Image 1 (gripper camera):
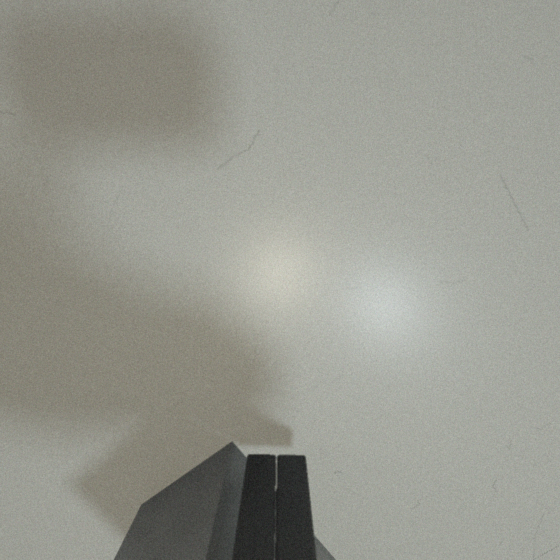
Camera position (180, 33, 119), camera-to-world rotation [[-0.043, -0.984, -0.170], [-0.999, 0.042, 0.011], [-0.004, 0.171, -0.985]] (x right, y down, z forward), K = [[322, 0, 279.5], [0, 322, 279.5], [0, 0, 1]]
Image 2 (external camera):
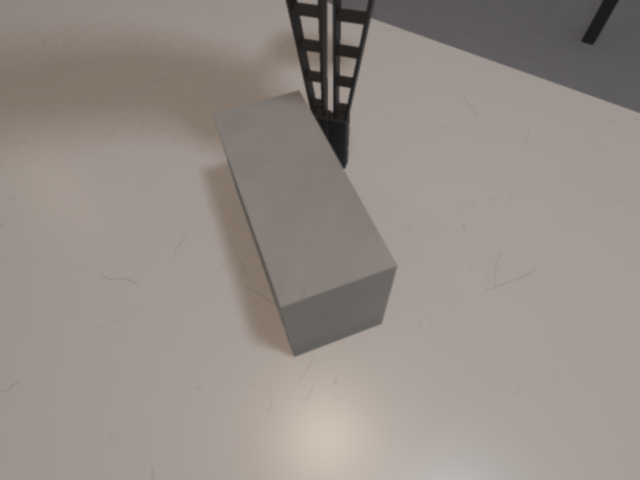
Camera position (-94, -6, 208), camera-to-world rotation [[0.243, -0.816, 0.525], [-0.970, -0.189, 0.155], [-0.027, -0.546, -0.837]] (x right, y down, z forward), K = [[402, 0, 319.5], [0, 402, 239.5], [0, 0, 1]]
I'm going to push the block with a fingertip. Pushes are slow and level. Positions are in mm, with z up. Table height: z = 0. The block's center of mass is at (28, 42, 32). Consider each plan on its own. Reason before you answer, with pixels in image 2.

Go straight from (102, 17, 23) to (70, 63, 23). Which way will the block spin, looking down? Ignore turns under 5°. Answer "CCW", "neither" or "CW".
Center of mass: (296, 218)
Path: (365, 143) to (284, 167)
Looking along the push, its line passes 47 mm right of the center of mass.
Pushing on the right turns it counterclockwise.
Answer: CCW

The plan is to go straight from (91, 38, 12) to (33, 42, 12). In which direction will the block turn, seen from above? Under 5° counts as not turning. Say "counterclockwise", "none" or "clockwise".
Center of mass: (296, 218)
Path: (330, 161) to (302, 230)
The line of the push goes through the center of mass.
The fingertip meets that side 52° from head-on, so it slides along it, and the force ends up right of the center of mass.
That turns it counterclockwise.
Answer: counterclockwise

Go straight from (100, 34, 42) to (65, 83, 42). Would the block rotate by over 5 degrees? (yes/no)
Center of mass: (296, 218)
Path: (341, 118) to (247, 145)
Looking along the push, its line passes 54 mm right of the center of mass.
Pushing on the right turns it counterclockwise.
Answer: yes

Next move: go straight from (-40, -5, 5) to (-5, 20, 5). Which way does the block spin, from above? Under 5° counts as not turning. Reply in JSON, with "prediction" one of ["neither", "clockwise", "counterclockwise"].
Center of mass: (296, 218)
Path: (355, 376) to (323, 301)
The line of the push goes through the center of mass.
That leaves almost no lever to turn it.
Answer: {"prediction": "neither"}

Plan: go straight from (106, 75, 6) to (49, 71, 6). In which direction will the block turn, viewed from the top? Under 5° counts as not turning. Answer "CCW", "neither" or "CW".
Center of mass: (296, 218)
Path: (285, 144) to (265, 208)
Looking along the push, its line passes 28 mm right of the center of mass.
Pushing on the right turns it counterclockwise.
Answer: CCW
